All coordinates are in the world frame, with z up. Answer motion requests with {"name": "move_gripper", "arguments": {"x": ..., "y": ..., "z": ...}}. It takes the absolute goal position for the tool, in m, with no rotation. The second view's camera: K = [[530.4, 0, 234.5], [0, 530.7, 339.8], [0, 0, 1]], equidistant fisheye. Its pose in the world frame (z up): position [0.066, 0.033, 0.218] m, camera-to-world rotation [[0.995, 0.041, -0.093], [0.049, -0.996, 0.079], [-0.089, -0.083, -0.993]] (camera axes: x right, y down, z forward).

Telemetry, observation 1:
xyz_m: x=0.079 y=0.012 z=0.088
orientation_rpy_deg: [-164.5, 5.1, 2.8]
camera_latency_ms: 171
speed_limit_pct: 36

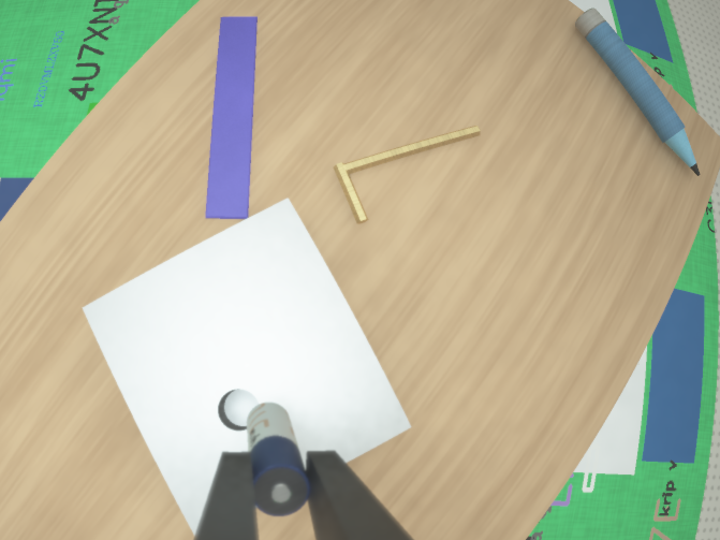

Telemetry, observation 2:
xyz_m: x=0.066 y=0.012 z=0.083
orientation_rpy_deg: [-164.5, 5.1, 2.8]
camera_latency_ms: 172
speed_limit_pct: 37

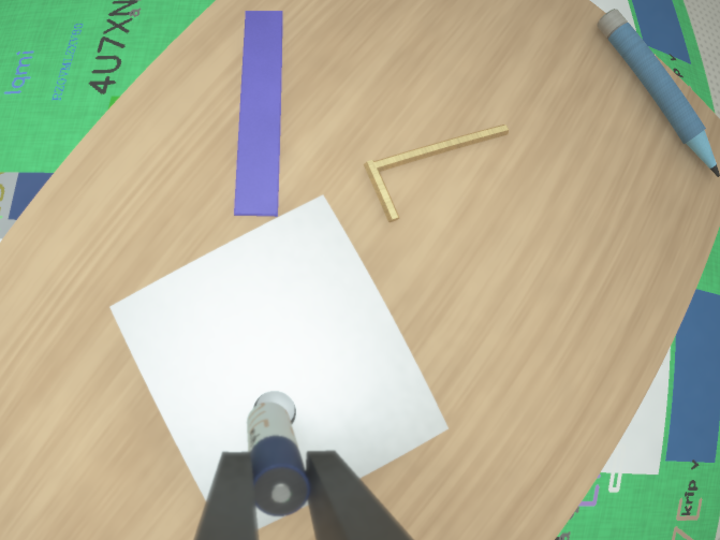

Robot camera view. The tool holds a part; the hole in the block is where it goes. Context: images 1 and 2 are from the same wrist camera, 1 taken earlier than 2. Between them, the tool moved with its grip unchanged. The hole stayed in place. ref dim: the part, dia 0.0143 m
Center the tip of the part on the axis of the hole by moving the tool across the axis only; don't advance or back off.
{"name": "move_gripper", "arguments": {"x": 0.068, "y": 0.015, "z": 0.083}}

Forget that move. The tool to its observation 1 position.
{"name": "move_gripper", "arguments": {"x": 0.079, "y": 0.012, "z": 0.088}}

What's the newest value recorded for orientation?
[-164.5, 5.1, 2.8]
